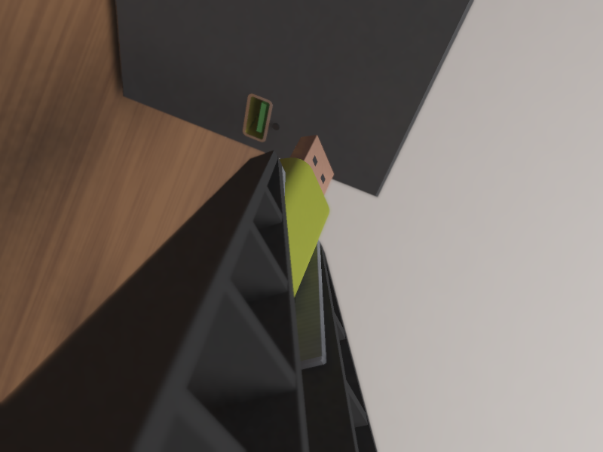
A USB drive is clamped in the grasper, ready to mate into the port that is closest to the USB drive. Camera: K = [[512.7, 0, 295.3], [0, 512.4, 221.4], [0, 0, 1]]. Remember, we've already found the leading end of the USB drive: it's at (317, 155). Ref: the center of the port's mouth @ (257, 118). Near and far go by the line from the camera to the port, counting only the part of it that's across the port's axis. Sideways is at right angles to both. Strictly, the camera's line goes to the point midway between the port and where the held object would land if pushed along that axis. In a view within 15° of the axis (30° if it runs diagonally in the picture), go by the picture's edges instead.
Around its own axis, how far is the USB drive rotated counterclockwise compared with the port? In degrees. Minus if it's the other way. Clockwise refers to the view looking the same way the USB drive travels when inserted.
+35
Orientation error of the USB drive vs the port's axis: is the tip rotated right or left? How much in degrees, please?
0°
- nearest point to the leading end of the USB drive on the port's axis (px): (242, 141)
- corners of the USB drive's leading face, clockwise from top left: (300, 136), (317, 134), (334, 174), (318, 175)
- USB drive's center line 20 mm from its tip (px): (289, 212)
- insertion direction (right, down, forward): [0.33, -0.70, 0.64]
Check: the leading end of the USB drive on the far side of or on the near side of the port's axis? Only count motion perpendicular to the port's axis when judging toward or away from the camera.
near side
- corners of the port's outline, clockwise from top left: (251, 95), (270, 103), (262, 140), (245, 133)
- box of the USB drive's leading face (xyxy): [300, 134, 334, 175]
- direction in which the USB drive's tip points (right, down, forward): [0.33, -0.70, 0.64]
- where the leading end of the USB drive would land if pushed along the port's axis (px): (329, 131)
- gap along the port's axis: 10.0 mm
